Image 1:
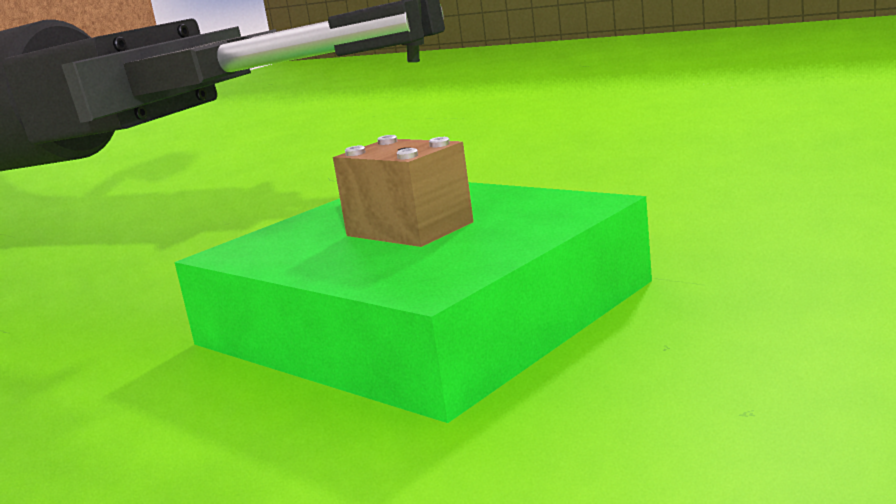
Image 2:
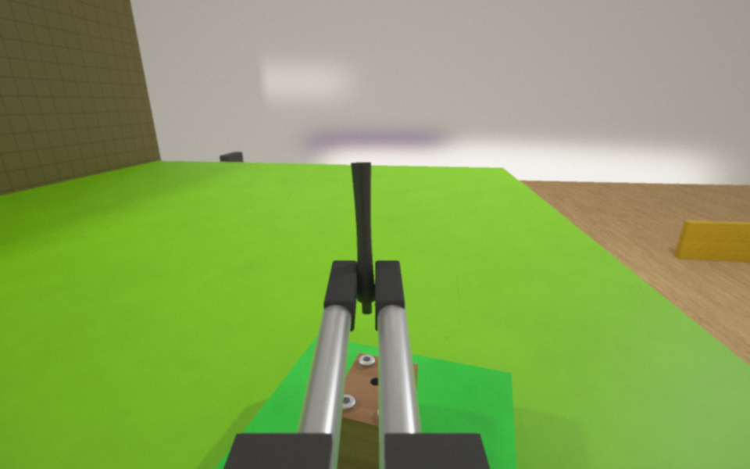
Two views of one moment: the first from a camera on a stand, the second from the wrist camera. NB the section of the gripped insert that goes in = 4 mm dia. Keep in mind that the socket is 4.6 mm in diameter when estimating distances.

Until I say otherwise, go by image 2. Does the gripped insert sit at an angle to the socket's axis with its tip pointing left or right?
Right
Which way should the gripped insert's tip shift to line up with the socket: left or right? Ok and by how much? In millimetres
Right, 3.3 mm
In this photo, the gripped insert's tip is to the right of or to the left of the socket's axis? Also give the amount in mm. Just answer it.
Left, 3.3 mm
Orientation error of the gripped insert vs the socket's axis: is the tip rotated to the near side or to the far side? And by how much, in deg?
Near side, 6°
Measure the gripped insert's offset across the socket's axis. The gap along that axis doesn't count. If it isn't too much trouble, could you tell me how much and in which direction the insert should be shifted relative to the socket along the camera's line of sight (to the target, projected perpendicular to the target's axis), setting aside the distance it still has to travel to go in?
6.3 mm toward the camera
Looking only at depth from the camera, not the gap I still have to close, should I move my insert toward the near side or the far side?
Toward the near side.
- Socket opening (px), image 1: x=404, y=148
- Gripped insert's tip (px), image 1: x=413, y=61
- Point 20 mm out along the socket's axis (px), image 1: x=395, y=88
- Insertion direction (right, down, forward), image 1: [0.13, 0.94, 0.31]
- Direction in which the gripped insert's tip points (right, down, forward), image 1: [0.03, 0.95, 0.33]
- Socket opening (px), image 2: x=375, y=381
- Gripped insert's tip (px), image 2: x=367, y=312
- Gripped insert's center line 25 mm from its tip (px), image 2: x=364, y=250
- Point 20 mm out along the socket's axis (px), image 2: x=375, y=338
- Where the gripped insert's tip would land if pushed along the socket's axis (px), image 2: x=367, y=370
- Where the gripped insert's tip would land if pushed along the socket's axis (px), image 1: x=425, y=145
